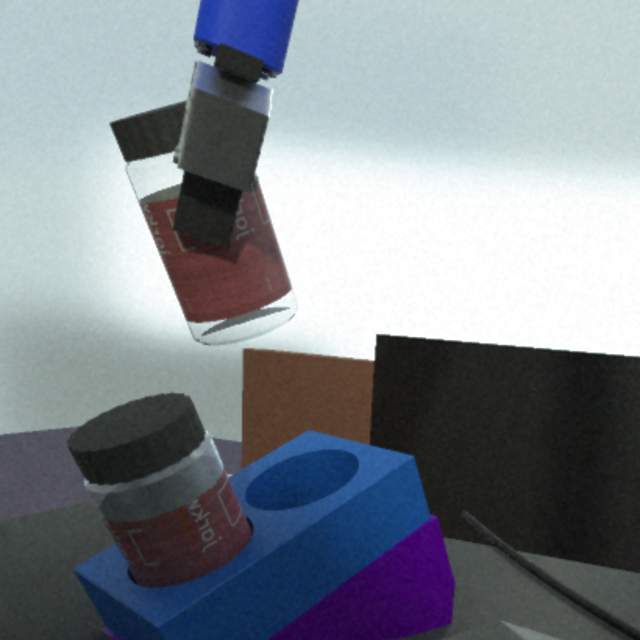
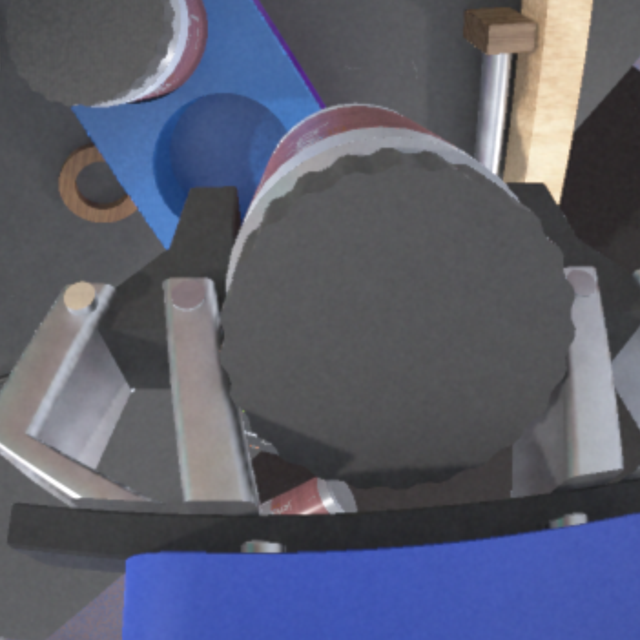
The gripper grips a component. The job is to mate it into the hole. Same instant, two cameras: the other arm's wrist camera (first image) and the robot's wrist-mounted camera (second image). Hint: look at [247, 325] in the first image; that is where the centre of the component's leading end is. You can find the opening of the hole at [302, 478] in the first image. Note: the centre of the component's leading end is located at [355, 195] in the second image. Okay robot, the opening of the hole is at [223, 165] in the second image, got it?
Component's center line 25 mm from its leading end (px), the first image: [224, 261]
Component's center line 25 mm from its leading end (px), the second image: [364, 224]
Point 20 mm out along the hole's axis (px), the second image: [214, 176]
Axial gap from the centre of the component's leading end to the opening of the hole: 52.5 mm
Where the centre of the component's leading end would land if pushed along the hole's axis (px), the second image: [340, 160]
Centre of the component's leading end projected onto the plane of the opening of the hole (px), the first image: [290, 443]

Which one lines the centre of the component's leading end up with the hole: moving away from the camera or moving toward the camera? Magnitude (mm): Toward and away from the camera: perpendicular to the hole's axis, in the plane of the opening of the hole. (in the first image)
37.3 mm toward

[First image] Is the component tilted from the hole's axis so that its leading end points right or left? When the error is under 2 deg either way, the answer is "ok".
ok

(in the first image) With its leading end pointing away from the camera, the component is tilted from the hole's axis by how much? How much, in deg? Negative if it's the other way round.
+1
